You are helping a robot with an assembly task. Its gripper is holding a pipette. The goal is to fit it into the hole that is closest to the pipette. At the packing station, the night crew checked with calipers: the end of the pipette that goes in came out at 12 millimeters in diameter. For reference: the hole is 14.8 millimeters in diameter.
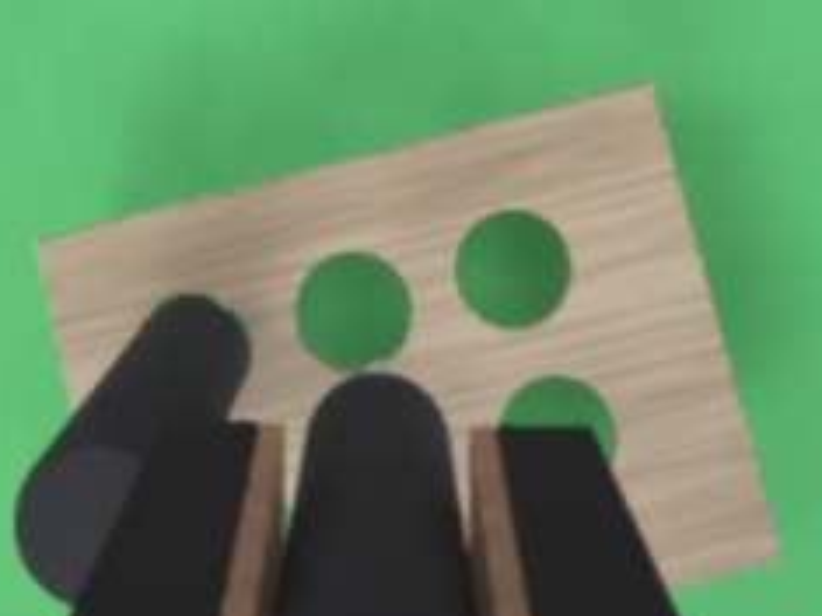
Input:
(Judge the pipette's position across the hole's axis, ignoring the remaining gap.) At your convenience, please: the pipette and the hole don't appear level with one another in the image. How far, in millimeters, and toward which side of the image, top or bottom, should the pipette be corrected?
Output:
Toward the top, 4.9 mm

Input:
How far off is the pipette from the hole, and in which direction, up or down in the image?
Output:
4.9 mm down

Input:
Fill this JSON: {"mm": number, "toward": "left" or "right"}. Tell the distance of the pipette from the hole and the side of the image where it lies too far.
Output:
{"mm": 3.1, "toward": "right"}

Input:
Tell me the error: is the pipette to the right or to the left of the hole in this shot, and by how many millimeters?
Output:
To the right, 3.1 millimeters

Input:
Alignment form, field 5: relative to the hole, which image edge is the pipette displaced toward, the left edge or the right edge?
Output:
Right edge
